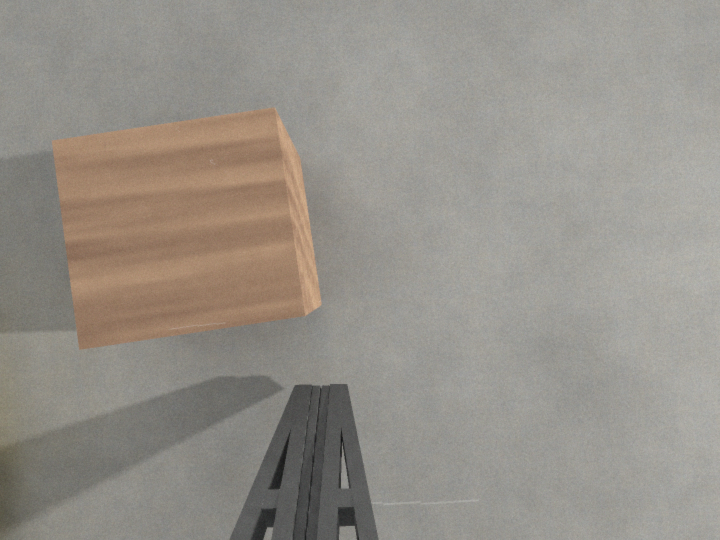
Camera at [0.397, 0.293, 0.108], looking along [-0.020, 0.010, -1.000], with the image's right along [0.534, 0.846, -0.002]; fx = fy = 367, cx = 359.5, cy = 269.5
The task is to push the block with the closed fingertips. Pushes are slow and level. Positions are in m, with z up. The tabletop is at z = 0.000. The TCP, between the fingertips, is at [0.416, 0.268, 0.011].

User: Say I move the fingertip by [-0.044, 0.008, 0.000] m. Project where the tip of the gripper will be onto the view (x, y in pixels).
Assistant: [260, 233]

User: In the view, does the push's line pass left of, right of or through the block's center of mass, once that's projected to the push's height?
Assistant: Right of it

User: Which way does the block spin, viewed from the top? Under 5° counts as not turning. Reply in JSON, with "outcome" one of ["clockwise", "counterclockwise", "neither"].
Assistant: {"outcome": "counterclockwise"}
